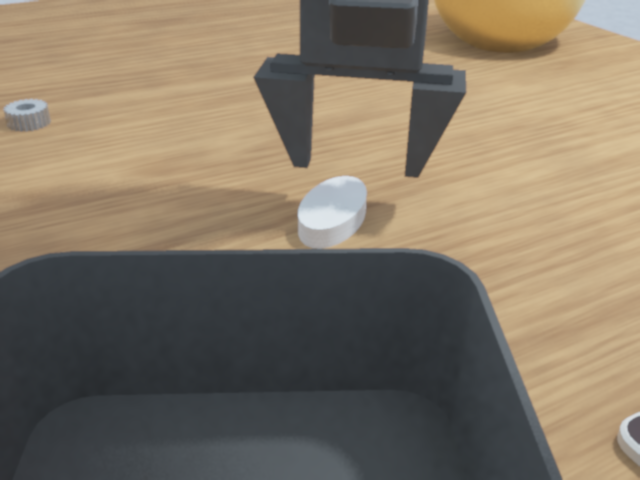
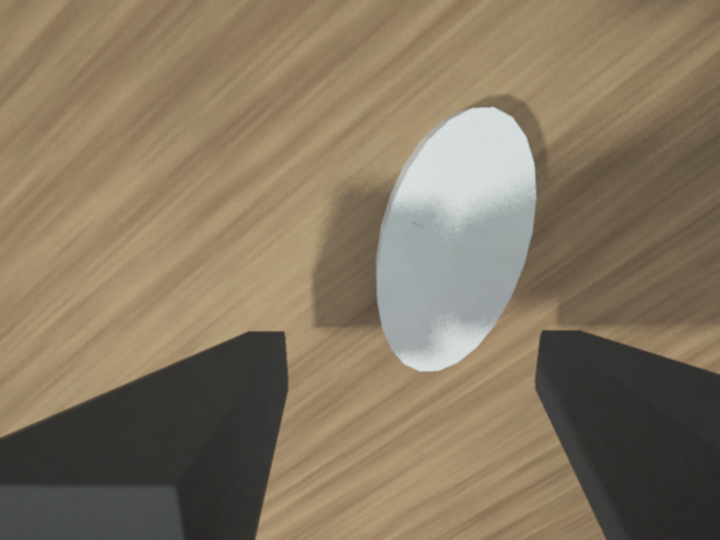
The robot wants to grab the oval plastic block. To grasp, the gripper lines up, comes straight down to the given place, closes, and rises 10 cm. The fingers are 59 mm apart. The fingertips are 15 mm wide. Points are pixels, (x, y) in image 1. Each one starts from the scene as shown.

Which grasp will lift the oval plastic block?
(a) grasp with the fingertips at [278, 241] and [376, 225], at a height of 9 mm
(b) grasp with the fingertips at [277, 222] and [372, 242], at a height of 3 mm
(b)
